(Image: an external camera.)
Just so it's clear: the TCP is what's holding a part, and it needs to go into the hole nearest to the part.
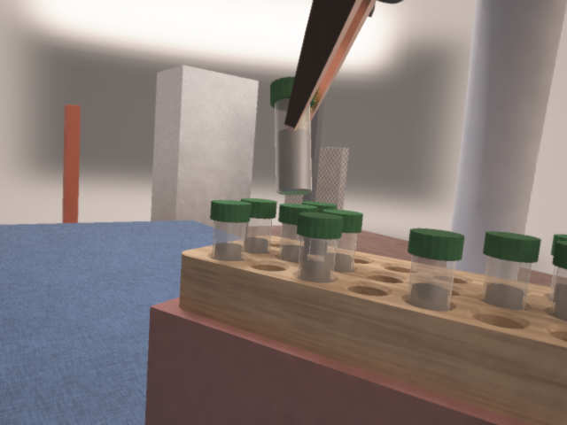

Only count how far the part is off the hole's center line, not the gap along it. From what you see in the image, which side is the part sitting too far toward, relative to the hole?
The right
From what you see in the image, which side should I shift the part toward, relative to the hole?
The left
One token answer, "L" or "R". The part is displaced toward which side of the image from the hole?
R
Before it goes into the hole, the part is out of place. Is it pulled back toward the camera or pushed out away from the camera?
Pulled back
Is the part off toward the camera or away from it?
toward
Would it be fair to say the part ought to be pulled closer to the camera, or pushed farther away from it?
pushed
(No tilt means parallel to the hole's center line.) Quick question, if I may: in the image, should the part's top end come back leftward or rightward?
It should come back 6° rightward.
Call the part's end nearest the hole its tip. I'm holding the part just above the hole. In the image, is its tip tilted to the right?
Yes
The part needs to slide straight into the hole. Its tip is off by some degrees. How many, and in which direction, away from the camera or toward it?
12 degrees, toward the camera.
